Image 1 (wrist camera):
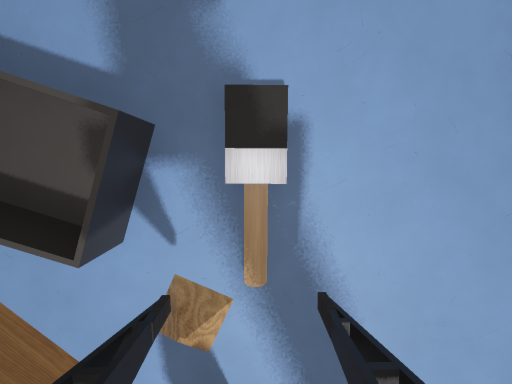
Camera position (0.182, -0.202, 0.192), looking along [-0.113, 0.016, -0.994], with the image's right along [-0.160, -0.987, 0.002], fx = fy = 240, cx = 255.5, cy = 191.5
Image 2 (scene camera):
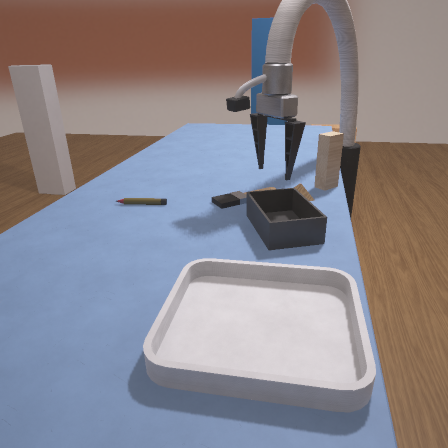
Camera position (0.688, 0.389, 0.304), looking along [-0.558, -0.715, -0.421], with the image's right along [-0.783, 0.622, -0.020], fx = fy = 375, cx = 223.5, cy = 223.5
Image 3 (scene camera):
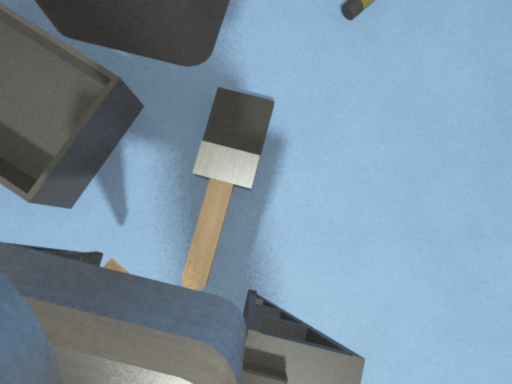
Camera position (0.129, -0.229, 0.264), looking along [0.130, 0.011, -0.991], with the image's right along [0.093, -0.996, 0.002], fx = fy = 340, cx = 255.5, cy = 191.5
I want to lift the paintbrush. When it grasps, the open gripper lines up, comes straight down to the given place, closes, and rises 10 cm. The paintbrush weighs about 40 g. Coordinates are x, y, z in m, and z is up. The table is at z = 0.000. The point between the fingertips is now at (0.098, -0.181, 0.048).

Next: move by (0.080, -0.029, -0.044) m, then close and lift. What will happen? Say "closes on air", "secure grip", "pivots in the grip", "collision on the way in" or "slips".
secure grip

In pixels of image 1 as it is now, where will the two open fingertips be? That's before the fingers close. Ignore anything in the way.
(206, 169) and (325, 167)

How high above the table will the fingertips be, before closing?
0.004 m
